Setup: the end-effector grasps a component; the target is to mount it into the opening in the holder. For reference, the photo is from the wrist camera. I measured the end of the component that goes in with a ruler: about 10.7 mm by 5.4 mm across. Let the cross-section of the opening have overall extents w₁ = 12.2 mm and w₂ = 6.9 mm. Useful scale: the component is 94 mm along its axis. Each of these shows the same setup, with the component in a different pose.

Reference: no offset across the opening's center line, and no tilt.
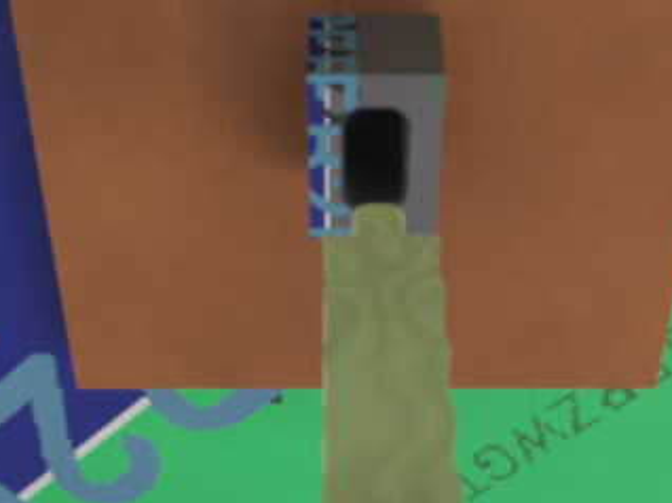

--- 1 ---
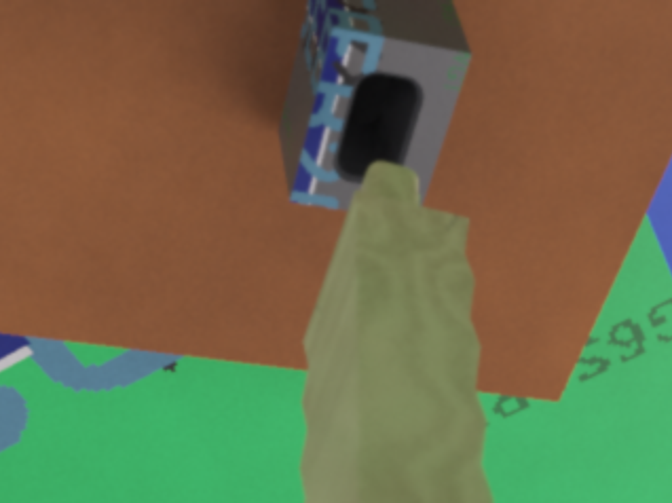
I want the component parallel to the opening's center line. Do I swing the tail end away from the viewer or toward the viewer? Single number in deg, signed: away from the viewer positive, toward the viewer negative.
-1
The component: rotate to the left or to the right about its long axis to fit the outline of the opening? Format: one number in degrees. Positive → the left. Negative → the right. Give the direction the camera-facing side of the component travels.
2
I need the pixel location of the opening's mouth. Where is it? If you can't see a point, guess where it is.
(377, 130)
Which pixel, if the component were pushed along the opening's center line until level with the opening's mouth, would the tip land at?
(365, 142)
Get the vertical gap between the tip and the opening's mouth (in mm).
12

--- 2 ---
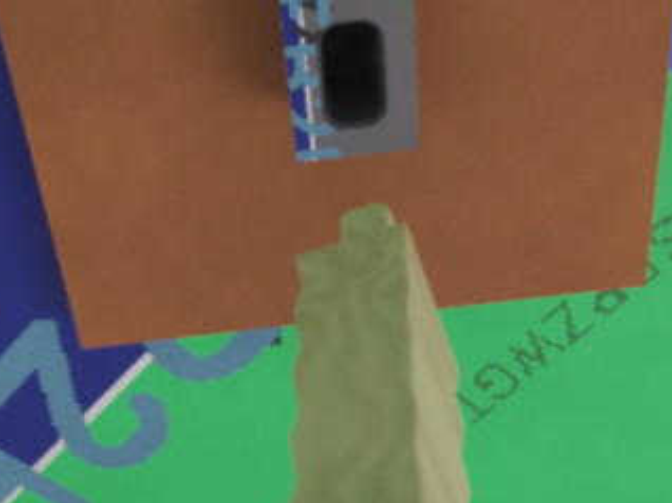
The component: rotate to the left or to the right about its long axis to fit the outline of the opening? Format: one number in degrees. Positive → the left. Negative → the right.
-15
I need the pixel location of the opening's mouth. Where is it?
(352, 76)
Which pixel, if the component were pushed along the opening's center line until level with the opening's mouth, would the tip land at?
(353, 113)
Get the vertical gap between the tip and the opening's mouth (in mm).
29

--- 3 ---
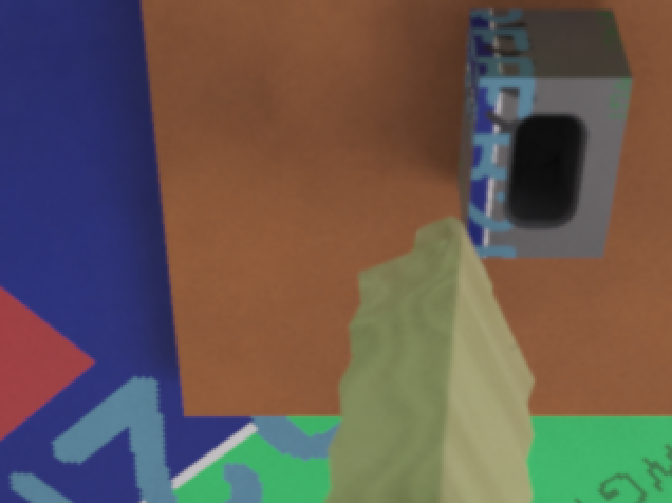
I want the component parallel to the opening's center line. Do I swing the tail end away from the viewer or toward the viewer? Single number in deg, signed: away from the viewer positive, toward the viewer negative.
2
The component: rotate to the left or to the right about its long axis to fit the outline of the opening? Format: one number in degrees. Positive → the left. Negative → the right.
-27
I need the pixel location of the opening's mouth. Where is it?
(544, 172)
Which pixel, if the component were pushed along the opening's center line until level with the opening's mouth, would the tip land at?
(453, 244)
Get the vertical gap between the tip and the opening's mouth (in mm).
3
